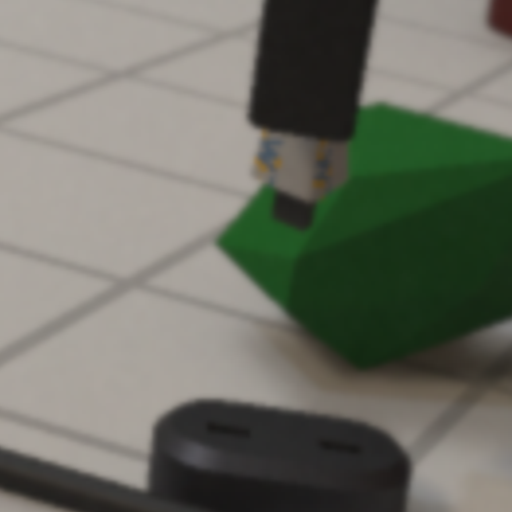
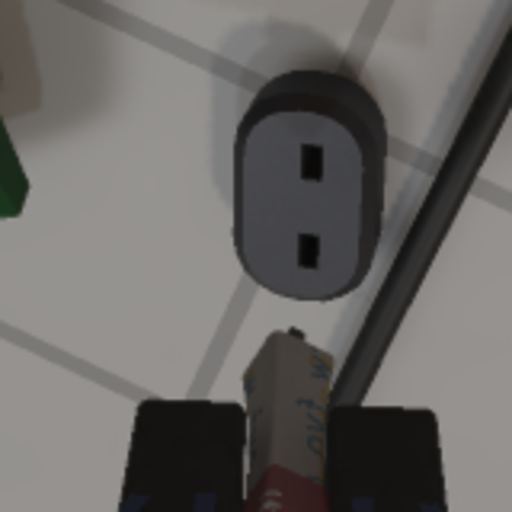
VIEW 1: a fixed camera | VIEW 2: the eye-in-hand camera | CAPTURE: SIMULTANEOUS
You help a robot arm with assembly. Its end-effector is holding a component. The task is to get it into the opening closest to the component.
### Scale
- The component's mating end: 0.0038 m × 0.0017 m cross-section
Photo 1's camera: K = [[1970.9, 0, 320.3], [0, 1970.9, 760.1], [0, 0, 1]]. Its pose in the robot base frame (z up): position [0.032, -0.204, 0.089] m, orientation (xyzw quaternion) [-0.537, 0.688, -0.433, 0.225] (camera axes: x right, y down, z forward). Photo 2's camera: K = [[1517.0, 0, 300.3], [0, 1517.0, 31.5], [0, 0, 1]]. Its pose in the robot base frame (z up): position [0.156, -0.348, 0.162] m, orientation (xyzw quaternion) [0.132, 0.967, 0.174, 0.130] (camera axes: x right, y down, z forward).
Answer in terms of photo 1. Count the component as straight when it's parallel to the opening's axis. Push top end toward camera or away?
away
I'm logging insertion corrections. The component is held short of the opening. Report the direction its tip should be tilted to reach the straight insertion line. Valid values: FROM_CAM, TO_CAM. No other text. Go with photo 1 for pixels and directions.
TO_CAM
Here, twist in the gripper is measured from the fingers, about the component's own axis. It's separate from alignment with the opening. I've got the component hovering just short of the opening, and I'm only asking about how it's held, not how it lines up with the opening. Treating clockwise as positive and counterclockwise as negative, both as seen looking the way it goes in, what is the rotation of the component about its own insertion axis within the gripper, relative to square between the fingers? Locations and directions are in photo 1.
27°
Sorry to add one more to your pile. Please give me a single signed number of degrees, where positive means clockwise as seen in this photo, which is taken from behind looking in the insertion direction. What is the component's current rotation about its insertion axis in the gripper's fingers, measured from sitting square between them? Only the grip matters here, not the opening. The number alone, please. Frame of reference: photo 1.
27
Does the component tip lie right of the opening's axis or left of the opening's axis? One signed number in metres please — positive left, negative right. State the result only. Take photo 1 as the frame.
-0.0031
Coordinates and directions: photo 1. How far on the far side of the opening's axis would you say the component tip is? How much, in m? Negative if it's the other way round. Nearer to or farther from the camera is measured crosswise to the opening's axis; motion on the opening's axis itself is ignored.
-0.0026
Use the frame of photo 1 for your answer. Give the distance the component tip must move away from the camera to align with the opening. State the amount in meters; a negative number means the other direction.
0.0026
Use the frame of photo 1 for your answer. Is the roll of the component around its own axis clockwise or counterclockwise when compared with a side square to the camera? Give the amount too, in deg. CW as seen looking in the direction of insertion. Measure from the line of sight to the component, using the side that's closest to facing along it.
Can't tell exactly from this view: probably between 37° clockwise and 10° counterclockwise. I'd look again from closer, or from another side.
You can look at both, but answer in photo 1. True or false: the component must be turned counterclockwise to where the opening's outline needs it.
True
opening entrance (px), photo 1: x=229, y=429
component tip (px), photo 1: x=291, y=222
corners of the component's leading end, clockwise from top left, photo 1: x=270, y=218, x=279, y=212, x=312, y=226, x=304, y=233
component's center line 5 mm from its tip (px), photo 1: x=299, y=175
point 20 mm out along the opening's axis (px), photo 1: x=256, y=243
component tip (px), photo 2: x=289, y=342
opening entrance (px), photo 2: x=308, y=251
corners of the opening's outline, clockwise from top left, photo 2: x=300, y=234, x=318, y=236, x=316, y=268, x=299, y=265
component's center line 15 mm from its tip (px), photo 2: x=286, y=432
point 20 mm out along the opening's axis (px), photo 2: x=271, y=345
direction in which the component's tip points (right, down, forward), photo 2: [0.01, -0.38, 0.93]
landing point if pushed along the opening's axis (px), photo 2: x=331, y=231
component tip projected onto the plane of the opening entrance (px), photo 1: x=258, y=443
